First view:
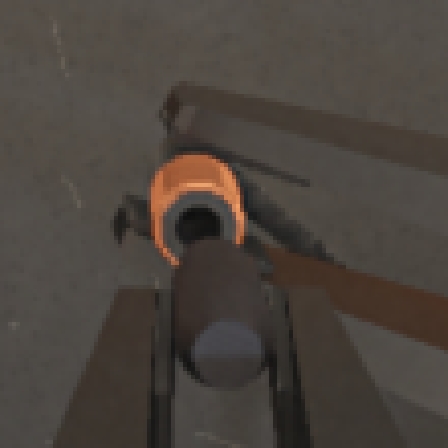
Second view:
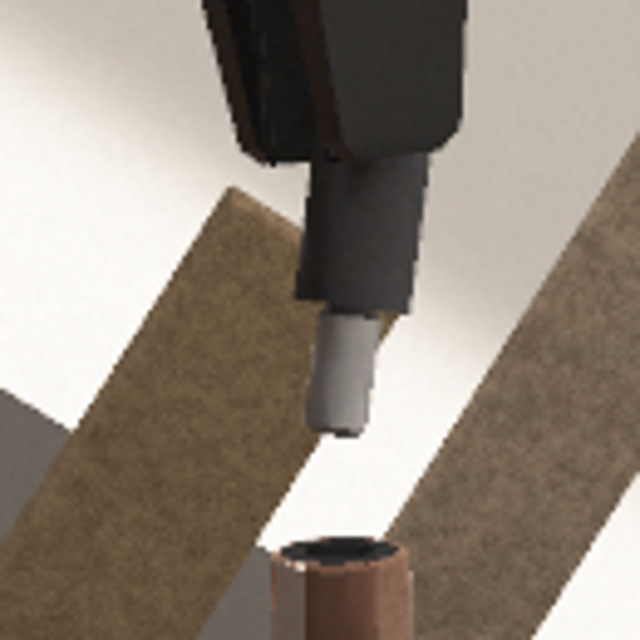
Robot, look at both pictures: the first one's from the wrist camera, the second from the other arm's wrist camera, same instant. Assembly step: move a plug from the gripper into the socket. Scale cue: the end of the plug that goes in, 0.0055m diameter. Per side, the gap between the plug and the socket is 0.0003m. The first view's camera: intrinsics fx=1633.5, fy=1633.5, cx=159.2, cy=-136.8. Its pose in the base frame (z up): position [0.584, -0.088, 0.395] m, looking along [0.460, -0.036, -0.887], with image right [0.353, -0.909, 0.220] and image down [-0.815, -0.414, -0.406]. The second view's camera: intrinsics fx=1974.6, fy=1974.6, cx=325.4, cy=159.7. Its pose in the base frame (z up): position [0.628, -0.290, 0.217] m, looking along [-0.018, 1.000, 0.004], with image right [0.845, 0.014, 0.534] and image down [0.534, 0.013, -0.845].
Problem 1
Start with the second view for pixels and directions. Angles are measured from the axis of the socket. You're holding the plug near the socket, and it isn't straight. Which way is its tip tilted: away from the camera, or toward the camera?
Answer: toward
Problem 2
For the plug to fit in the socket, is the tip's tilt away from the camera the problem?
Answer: No
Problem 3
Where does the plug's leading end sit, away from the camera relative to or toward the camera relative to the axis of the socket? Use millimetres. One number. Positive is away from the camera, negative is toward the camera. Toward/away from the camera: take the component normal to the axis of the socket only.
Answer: -1.3
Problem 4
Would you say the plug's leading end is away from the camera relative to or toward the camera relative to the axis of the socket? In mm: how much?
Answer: Toward, 1.3 mm
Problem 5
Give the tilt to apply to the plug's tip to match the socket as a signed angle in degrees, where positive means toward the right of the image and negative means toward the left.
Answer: +9°
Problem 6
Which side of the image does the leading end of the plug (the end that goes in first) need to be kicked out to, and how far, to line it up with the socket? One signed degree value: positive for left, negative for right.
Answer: -9°
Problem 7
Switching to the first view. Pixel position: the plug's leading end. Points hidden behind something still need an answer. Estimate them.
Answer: x=212, y=263
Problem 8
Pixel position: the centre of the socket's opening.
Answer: x=199, y=228
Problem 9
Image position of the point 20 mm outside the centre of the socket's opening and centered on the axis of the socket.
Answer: x=208, y=289
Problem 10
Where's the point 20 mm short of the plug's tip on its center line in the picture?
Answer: x=218, y=298
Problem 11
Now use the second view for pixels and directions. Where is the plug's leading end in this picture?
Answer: x=334, y=435
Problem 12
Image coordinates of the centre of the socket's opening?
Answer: x=339, y=551
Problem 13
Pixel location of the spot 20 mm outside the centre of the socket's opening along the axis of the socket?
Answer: x=332, y=319
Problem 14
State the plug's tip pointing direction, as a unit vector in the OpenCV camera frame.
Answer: [-0.13, 0.99, -0.07]
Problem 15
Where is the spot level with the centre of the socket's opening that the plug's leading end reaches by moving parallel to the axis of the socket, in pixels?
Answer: x=337, y=554
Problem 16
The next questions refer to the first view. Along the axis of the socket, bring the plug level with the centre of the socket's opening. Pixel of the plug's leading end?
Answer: x=207, y=233
